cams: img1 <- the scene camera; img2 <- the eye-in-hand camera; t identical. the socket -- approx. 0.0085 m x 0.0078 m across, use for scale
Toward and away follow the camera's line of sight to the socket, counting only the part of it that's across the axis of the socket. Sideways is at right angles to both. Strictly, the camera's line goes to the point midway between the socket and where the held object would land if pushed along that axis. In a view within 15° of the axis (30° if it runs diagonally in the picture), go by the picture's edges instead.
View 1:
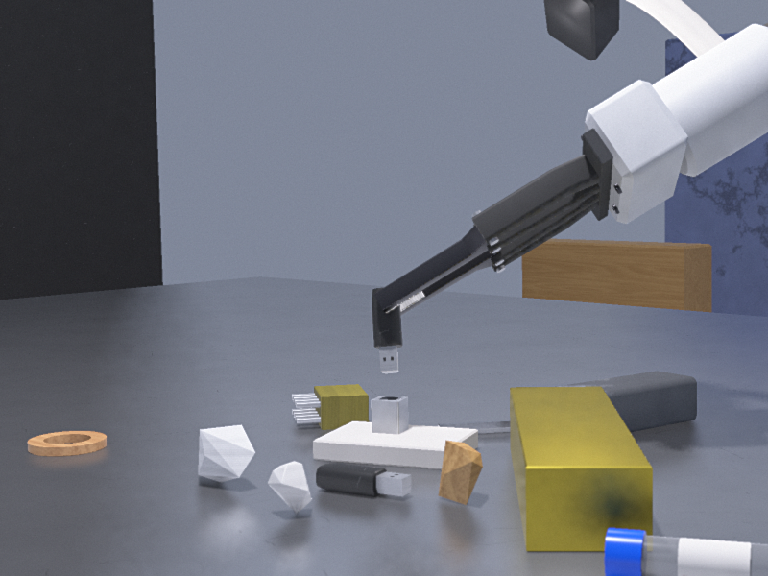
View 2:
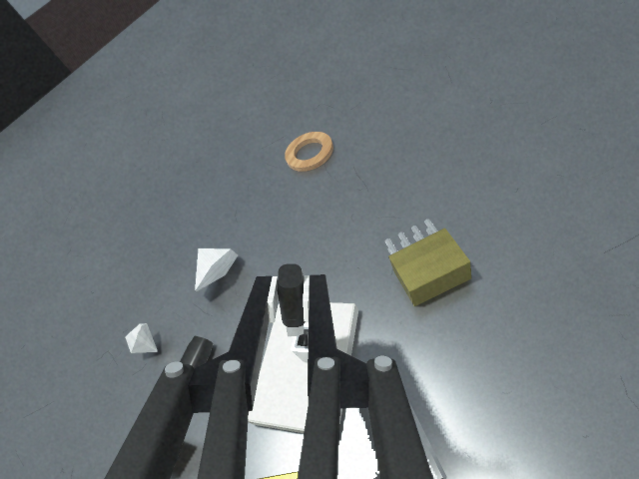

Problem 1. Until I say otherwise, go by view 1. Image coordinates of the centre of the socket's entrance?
(389, 398)
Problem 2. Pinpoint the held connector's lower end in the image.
(390, 372)
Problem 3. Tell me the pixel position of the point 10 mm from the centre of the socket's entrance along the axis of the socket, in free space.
(389, 377)
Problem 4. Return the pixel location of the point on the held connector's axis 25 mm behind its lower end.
(386, 319)
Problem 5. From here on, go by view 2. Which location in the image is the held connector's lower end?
(295, 328)
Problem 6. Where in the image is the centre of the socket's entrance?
(306, 337)
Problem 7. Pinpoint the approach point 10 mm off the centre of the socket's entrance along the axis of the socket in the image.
(298, 329)
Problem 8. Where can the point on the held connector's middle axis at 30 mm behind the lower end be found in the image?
(291, 290)
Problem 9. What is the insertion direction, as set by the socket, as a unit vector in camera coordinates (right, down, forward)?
[0.31, 0.56, 0.77]
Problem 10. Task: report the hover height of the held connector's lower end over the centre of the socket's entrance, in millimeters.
13 mm
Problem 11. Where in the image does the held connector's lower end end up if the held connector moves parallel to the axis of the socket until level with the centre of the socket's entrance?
(305, 339)
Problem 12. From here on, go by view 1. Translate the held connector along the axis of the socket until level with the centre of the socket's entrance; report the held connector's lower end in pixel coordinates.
(390, 398)
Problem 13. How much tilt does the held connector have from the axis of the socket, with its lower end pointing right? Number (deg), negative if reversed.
+2.8
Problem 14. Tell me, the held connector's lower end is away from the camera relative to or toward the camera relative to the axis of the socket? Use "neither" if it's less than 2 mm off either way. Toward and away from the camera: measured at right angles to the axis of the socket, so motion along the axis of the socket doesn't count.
neither
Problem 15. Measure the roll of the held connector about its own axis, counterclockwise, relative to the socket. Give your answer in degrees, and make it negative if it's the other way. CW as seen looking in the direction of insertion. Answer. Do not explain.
+14.4
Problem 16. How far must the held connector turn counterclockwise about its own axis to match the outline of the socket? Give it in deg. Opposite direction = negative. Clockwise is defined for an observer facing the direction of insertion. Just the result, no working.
-14.4
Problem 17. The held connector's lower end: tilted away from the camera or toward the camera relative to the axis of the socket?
Toward
